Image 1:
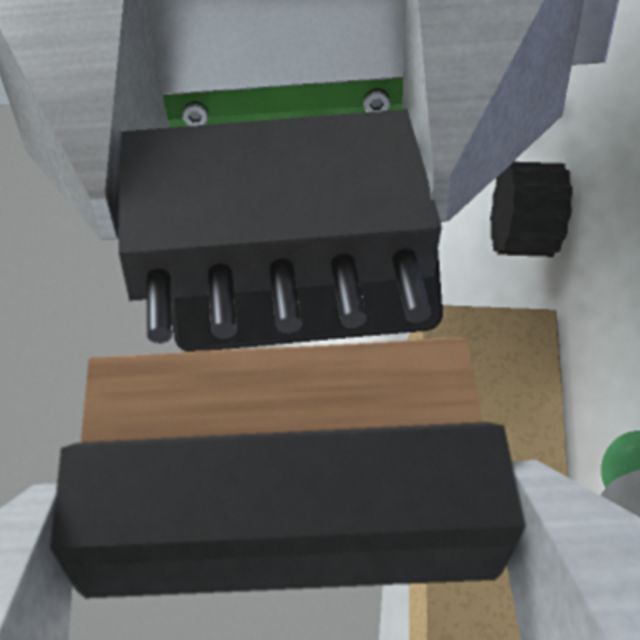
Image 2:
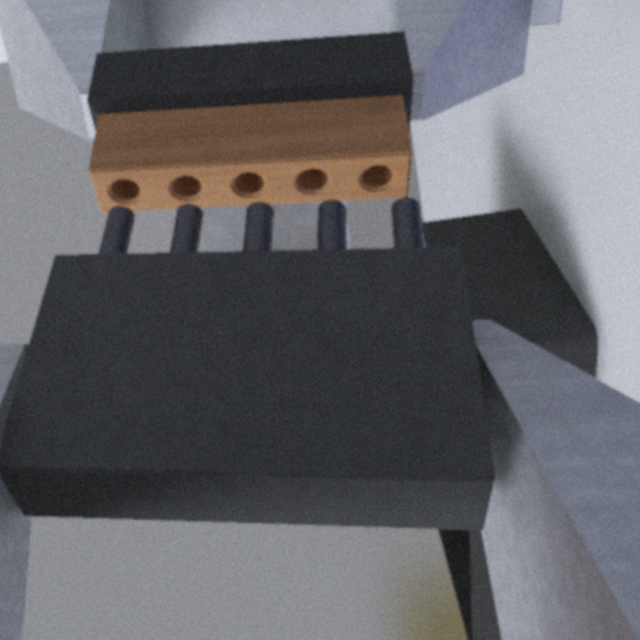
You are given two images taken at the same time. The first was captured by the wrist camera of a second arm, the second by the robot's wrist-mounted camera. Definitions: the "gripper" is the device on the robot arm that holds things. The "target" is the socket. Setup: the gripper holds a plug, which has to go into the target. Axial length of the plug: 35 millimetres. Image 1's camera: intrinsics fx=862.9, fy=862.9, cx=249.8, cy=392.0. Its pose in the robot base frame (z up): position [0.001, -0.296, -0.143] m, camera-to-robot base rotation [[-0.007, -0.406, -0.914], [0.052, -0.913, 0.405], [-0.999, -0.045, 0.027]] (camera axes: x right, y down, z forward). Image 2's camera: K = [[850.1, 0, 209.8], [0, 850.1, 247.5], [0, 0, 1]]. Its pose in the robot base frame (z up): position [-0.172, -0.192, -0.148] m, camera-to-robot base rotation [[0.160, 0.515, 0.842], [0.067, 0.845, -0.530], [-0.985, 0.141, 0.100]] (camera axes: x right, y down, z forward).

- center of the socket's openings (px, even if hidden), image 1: x=276, y=366
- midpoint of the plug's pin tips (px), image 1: x=289, y=325
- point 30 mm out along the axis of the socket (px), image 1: x=267, y=177
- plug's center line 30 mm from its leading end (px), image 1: x=267, y=166
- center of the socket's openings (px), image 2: x=249, y=185
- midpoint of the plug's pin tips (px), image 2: x=259, y=211
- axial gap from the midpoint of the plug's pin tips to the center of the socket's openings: 11 mm
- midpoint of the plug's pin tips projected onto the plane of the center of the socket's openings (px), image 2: x=259, y=146
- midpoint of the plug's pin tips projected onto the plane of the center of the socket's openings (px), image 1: x=293, y=398
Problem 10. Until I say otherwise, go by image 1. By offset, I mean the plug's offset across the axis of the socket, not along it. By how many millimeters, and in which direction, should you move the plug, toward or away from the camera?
6 mm toward the camera
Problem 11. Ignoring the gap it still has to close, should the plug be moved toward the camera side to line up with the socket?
Yes
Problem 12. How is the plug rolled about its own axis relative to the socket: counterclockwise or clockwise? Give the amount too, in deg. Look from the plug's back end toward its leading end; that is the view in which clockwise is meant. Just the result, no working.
counterclockwise, 1.2 degrees
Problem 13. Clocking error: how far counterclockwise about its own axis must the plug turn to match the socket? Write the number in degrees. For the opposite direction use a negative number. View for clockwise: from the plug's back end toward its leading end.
-1.2
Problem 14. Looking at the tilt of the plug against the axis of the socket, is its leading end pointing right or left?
right
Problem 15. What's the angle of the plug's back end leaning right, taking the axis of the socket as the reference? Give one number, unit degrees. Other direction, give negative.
-3.0
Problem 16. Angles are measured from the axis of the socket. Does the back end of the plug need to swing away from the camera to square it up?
No
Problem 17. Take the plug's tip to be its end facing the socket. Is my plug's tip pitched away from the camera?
No.
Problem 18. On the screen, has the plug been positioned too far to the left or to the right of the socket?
It has been positioned too far to the right.
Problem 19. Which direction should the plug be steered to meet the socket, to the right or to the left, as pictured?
It should be steered to the left.
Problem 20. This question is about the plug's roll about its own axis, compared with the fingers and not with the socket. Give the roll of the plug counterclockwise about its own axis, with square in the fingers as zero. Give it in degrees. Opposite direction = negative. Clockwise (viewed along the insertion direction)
+4.0
